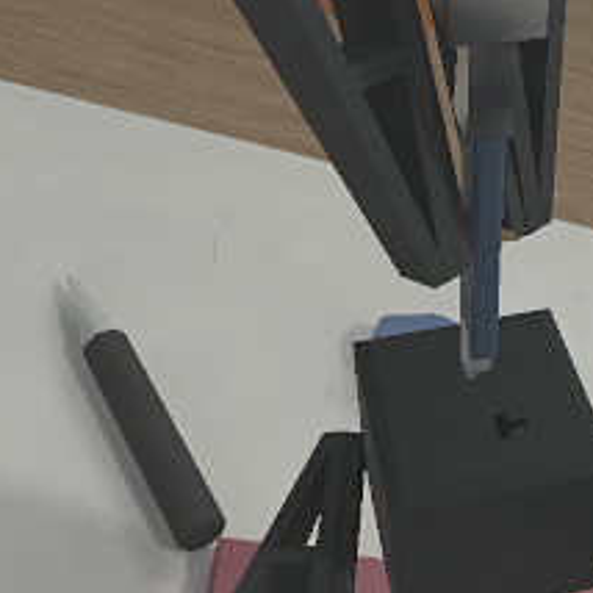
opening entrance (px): [511, 424]
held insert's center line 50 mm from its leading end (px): [485, 26]
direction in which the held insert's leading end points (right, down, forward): [-0.02, 0.75, 0.66]
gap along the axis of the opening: 9.0 mm
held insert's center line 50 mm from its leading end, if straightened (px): [482, 22]
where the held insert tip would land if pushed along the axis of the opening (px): [476, 414]

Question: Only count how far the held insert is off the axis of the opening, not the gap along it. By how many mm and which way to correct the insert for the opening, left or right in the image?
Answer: 4.6 mm right

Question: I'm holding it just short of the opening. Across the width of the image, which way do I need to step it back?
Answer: To the right.

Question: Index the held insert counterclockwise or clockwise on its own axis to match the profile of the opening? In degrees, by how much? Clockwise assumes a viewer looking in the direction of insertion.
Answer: Unclear from this view: somewhere between 3.0 degrees clockwise and 28.0 degrees counterclockwise. I'd look again from closer, or from another side.

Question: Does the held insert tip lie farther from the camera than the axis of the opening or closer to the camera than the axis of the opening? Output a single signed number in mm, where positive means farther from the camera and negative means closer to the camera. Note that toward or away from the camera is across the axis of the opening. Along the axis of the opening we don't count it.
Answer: 1.4

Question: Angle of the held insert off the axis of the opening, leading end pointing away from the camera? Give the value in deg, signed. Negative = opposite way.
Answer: 1.0
